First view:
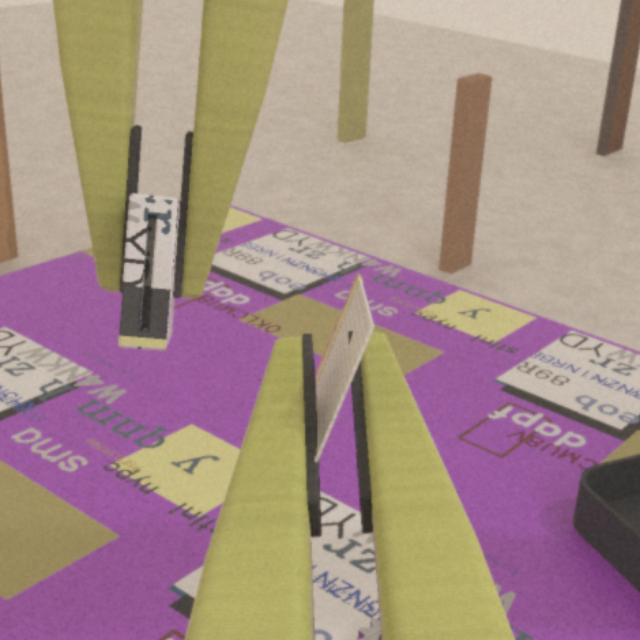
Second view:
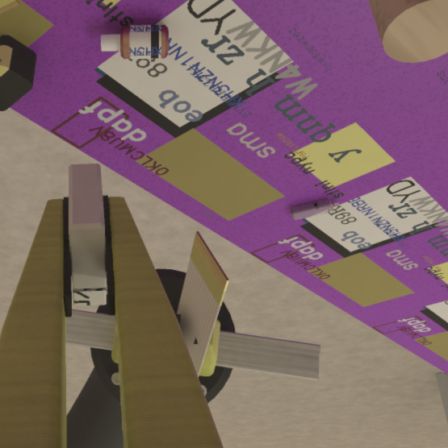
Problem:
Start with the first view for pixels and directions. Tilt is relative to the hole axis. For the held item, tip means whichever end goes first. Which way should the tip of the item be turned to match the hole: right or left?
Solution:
Left
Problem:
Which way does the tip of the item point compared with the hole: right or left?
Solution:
Right
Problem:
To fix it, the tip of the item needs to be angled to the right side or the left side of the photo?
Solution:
It needs to be angled to the left side.
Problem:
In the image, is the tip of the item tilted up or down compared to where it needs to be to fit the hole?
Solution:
up
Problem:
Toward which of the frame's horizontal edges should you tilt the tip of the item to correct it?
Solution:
Toward the bottom edge
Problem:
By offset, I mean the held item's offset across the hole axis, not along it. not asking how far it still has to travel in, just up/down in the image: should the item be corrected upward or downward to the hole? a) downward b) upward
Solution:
b
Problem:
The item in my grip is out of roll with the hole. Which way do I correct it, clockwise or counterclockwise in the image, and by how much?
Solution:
Counterclockwise, by 16°.
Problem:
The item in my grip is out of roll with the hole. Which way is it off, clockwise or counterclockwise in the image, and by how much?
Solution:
Clockwise, by 16°.
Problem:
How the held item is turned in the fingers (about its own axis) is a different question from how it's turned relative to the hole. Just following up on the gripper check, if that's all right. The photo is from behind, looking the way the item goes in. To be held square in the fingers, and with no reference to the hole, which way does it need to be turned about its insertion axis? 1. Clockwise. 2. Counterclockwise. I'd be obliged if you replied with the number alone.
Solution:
2
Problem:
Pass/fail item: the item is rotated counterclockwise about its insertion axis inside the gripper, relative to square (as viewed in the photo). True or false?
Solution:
False
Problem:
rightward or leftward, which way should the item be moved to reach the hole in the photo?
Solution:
leftward
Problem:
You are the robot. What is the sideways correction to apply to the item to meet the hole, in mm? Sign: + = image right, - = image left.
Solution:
-31.4 mm
